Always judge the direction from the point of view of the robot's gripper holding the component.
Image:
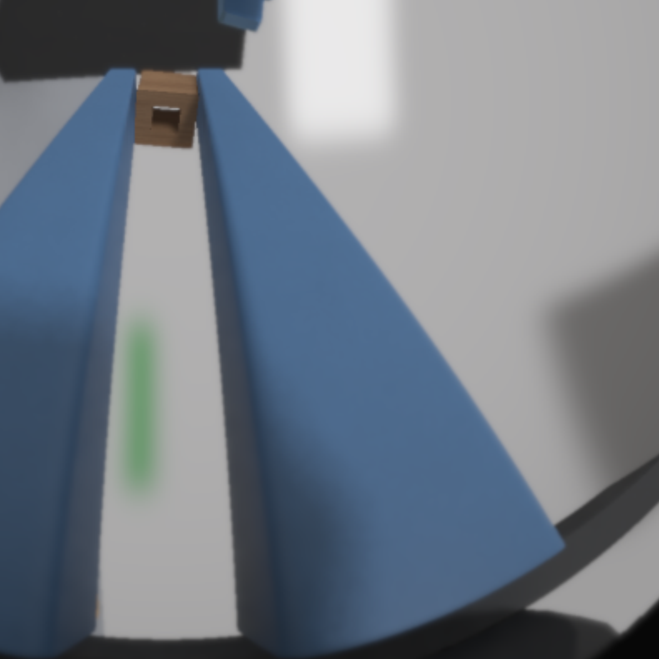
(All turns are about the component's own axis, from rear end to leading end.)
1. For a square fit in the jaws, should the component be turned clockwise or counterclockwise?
Counterclockwise
